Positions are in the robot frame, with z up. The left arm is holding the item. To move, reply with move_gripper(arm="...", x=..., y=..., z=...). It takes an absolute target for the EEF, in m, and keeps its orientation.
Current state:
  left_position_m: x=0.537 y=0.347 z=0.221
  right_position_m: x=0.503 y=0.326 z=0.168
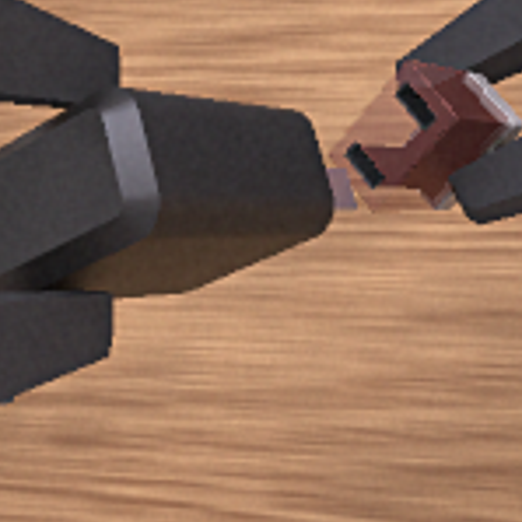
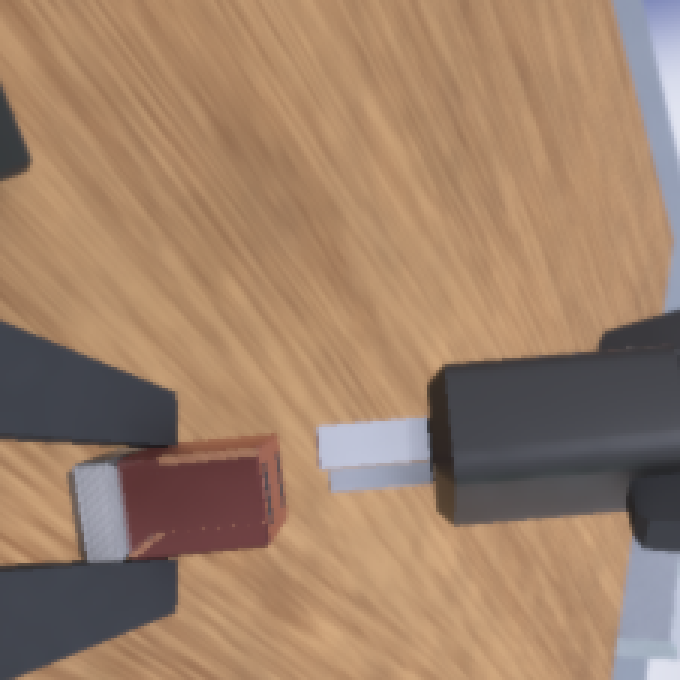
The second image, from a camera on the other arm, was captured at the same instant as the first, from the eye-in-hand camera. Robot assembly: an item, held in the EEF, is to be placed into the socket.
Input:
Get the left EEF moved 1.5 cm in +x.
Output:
move_gripper(arm="left", x=0.552, y=0.347, z=0.221)
